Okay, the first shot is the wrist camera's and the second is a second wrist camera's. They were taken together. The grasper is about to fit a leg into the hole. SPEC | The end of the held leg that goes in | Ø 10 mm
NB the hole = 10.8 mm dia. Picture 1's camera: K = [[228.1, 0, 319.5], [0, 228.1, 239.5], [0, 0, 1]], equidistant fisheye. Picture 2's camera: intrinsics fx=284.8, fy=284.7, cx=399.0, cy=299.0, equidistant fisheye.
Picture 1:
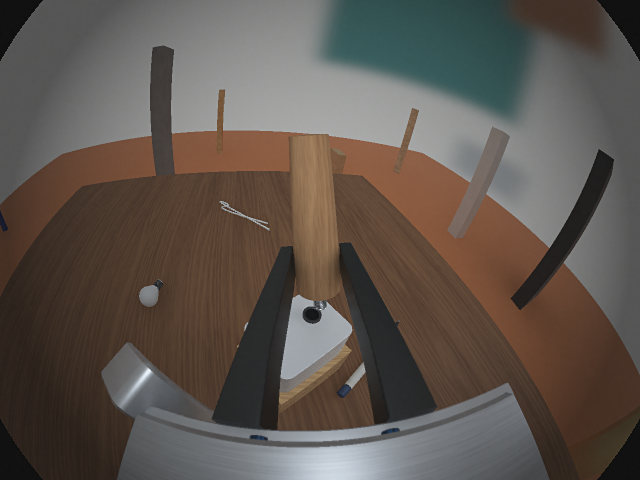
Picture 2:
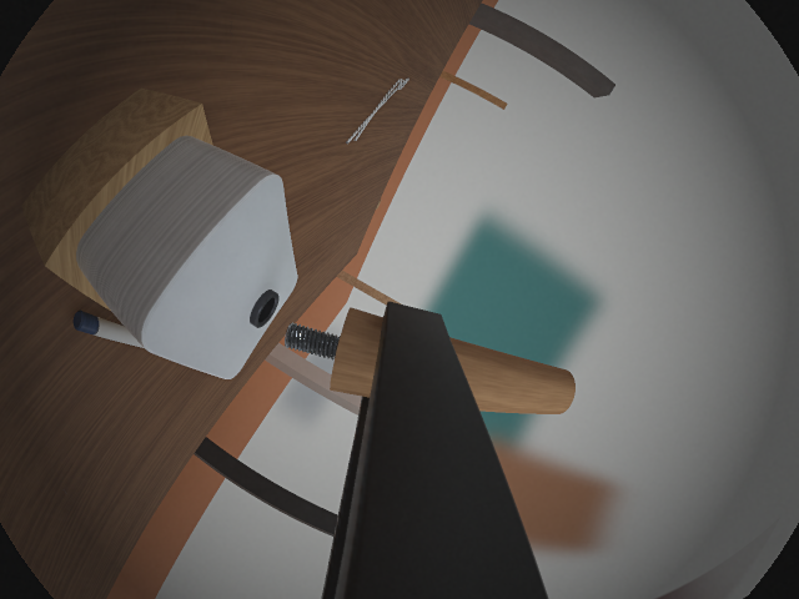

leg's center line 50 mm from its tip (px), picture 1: x=316, y=248
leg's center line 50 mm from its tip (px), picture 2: x=418, y=367
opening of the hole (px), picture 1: x=312, y=313
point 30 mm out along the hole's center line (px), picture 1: x=318, y=289
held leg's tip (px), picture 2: x=288, y=334
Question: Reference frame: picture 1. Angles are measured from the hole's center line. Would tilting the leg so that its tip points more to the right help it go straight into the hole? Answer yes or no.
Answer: no
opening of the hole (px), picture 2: x=268, y=311
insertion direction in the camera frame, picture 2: [-0.87, -0.49, -0.03]
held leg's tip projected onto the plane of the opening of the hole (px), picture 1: x=317, y=314
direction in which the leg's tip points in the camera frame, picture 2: [-0.97, -0.24, -0.09]
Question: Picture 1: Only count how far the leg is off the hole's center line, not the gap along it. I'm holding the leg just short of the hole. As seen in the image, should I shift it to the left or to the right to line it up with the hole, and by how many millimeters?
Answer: To the left, 4 mm
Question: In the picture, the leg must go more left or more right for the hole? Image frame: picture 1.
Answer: More left
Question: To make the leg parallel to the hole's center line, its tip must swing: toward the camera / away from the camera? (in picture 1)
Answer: away
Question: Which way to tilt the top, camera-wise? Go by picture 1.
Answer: Toward the camera.
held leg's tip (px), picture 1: x=320, y=306
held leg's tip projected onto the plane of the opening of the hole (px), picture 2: x=265, y=319
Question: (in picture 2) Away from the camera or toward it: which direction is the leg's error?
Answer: Away from the camera.
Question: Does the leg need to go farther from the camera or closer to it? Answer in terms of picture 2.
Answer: Closer to the camera, by 3 mm.
